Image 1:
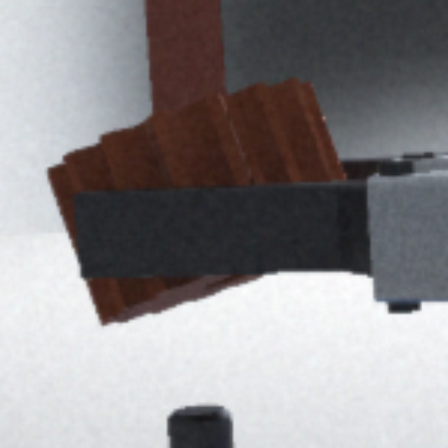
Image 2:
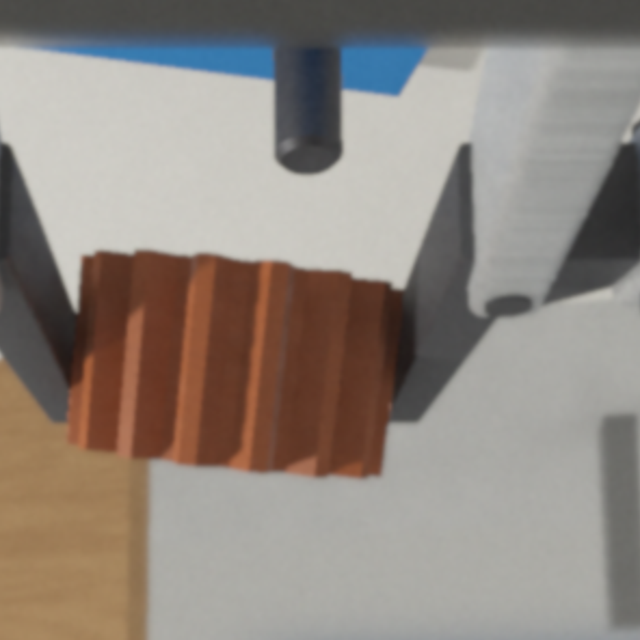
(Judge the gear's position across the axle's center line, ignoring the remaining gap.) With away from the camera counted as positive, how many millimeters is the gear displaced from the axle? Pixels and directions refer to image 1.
7.2 mm
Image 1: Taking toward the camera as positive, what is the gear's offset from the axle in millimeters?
-7.2 mm
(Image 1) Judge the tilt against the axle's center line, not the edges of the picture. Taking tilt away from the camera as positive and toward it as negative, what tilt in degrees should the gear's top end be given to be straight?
-12°
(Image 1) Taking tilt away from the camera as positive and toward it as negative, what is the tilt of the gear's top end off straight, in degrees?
+12°
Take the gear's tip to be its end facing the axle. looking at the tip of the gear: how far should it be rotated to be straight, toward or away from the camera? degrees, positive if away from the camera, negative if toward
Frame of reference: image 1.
+12°
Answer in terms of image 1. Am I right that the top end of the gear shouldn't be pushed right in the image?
No
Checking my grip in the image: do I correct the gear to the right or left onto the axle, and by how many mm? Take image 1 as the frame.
Left, 6.4 mm
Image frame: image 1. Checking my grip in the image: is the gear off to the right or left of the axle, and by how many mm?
Right, 6.4 mm
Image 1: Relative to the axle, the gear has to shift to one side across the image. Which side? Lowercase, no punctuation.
left
